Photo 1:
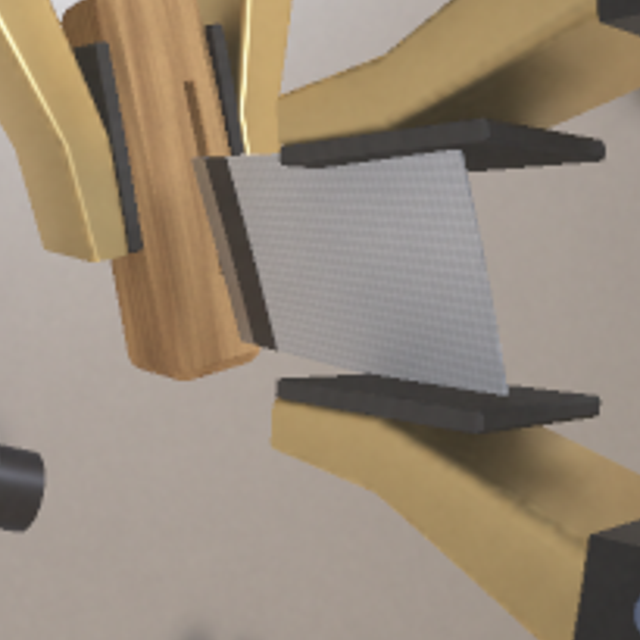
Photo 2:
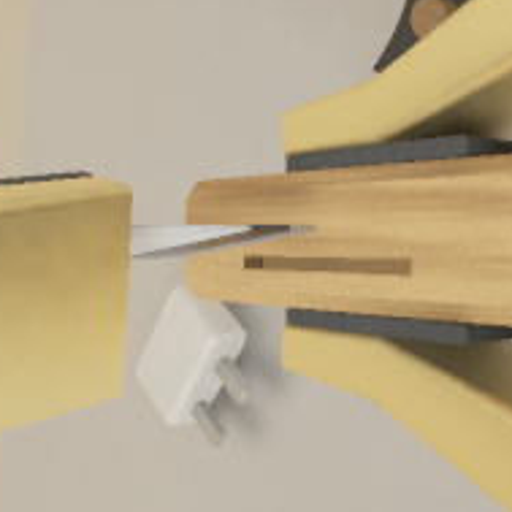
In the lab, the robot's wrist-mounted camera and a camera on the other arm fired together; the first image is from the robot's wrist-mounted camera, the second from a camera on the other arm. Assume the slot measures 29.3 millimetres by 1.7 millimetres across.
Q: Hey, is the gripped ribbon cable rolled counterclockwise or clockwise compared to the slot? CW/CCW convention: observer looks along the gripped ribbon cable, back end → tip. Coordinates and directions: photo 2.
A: counterclockwise
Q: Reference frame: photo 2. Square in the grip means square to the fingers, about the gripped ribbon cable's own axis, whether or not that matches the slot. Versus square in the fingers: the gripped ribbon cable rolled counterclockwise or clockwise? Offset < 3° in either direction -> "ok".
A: counterclockwise
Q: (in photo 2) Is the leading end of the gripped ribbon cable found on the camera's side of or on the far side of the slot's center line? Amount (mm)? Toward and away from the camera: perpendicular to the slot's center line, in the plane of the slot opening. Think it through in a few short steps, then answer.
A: Photo 2: tip at (241,243), slot at (317,264)
Photo 1: tip at (219,250), slot at (208,178)
Let g be the gap along the axis, d the offset away from photo 2's camera, and s the offset downward in photo 2
s ≈ -2.8 mm
In photo 2 it looks 9.9 mm out along the axis: 0.7 g + 0.72 d + 0.01 s = 9.9
In photo 1 it looks 10.7 mm across the axis (down is positive): 0.99 d - 0.12 s = 10.7
Solving: g = 3.4 mm, d = 10.5 mm
So: 10.5 mm to the far side
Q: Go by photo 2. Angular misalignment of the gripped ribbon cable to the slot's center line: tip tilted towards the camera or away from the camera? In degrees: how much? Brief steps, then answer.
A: If it were straight, the gripped ribbon cable would be seen about 49° from end-on
It's seen about 51° from end-on
Its back end leans 51 - 49 = 2° away from the camera, so its tip points towards the camera
So: 2° towards
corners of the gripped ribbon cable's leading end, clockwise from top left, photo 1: (191,161), (195,160), (244,336), (239,338)
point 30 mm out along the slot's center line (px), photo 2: (116,268)
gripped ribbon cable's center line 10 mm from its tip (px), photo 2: (179,243)
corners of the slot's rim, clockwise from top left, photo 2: (241,255), (409,259), (409,274), (241,268)
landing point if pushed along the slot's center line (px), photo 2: (262,243)
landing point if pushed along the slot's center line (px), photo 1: (207,250)
